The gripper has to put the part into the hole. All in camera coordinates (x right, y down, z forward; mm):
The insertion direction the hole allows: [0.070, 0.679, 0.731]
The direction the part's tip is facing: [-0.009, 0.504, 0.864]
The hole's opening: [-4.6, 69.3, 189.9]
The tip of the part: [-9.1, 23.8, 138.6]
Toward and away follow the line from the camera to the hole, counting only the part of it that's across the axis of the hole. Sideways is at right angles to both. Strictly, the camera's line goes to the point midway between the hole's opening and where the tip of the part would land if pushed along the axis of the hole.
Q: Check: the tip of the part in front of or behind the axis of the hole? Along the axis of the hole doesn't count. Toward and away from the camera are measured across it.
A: In front
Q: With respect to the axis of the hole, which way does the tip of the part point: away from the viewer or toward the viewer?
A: Away
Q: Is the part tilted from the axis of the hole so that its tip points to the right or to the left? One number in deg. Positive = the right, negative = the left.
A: -2
